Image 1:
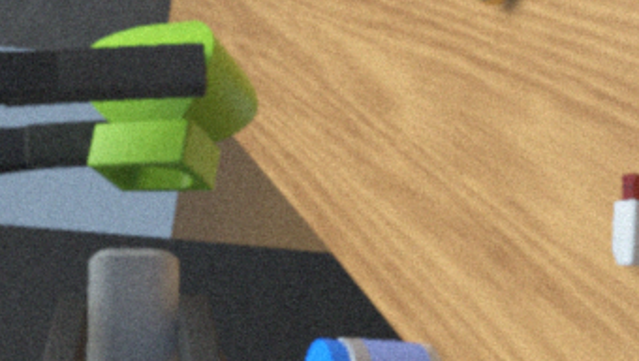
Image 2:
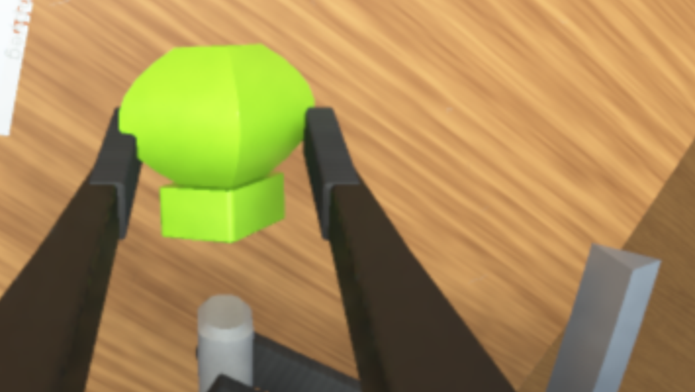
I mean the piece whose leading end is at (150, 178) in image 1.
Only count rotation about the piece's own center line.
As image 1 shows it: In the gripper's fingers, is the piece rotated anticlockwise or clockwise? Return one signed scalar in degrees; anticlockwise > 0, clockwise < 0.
28.3

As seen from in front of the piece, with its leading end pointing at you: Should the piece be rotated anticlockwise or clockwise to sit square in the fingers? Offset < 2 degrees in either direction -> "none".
clockwise

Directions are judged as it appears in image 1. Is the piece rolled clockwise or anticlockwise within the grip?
anticlockwise

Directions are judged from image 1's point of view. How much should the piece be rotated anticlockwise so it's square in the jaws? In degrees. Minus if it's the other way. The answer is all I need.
-28.3
